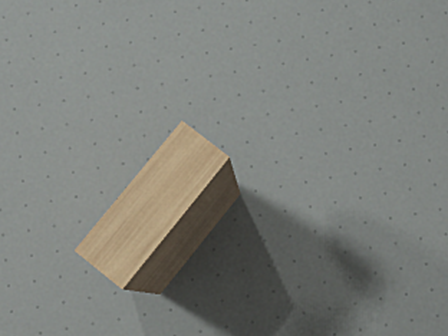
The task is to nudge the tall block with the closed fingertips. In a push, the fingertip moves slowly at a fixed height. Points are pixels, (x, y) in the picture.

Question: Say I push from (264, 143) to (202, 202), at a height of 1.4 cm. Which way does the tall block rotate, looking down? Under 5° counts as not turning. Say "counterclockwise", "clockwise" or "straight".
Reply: straight
